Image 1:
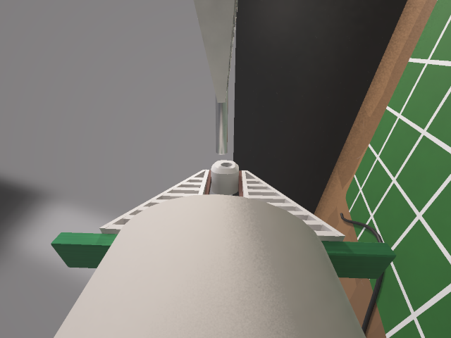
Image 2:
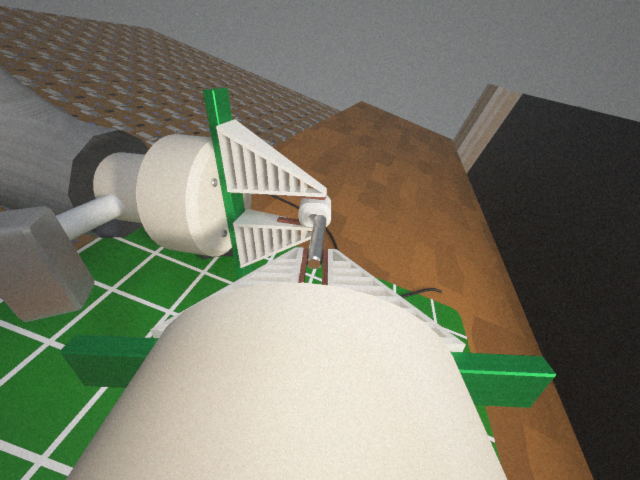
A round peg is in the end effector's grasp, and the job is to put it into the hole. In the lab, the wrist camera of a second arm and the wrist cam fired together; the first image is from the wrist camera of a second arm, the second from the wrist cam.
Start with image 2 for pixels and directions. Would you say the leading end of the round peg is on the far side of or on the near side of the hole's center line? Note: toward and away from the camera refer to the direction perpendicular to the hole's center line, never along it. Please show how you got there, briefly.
Image 2: tip at [320, 219], hole at [313, 219]
Image 1: tip at [221, 153], hole at [226, 164]
Let g be the gap along the axis, d the offset away from image 2's camera, and s the offset to the right in image 2
s ≈ 3.8 mm
In image 2 it looks -0.3 mm out along the axis: 0.49 g + 0.87 d - 0.02 s = -0.3
In image 1 it looks 6.9 mm out along the axis: 0.93 g - 0.03 d + 0.36 s = 6.9
Solving: g = 5.8 mm, d = -3.5 mm
Answer: near side

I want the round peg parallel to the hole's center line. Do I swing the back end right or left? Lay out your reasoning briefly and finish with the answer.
Tip at [320, 219]
30 mm back along its center line: [316, 251]
If it were straight, that would be at [318, 251]
The difference has a component of 2.4 px left
At about 2.16 px/mm, that's 2.4 / 2.16 = 1.1 mm
Its back end leans asin(1.1 / 30) = 2° that way, so its tip points right
Answer: right
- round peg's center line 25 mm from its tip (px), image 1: [221, 111]
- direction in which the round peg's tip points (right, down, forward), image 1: [-0.01, 0.91, 0.41]
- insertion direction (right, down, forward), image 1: [-0.01, 0.93, 0.38]
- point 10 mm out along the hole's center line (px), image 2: [312, 228]
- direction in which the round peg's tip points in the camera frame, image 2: [0.07, -0.55, 0.83]
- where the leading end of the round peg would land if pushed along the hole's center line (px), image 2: [320, 214]
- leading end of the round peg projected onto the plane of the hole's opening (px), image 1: [221, 162]

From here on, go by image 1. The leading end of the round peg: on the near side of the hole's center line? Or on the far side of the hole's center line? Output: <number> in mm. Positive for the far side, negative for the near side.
4.1
